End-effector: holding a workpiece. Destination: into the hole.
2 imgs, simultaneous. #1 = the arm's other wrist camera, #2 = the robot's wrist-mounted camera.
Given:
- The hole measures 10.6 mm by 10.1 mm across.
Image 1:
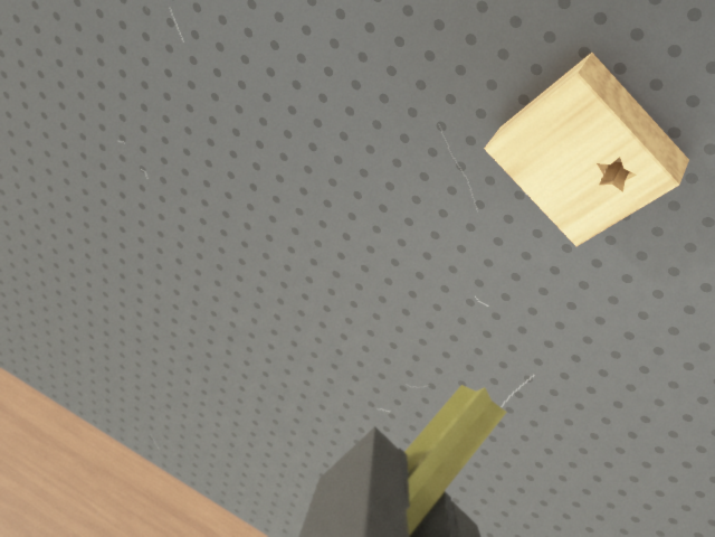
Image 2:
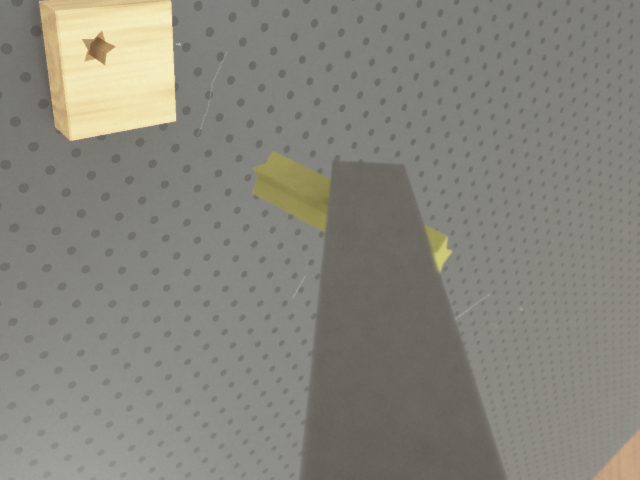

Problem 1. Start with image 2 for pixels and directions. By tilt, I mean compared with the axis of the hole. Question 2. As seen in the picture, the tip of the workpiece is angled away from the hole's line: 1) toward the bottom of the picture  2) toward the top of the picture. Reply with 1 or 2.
2
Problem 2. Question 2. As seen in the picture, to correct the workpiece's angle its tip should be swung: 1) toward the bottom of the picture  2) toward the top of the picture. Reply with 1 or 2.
1
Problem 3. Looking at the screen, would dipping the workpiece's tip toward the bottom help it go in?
Yes
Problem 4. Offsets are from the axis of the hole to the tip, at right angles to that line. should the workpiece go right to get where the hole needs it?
yes
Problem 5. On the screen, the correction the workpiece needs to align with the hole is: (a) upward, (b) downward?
(a) upward
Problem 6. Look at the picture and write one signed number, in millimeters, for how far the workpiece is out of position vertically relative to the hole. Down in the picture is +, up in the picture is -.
+3.0 mm
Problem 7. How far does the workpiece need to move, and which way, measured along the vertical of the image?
3.0 mm toward the top
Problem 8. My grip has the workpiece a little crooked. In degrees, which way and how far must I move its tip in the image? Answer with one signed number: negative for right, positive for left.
-14°
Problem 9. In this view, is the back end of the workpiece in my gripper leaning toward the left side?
No
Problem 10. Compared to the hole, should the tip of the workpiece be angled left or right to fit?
Right.
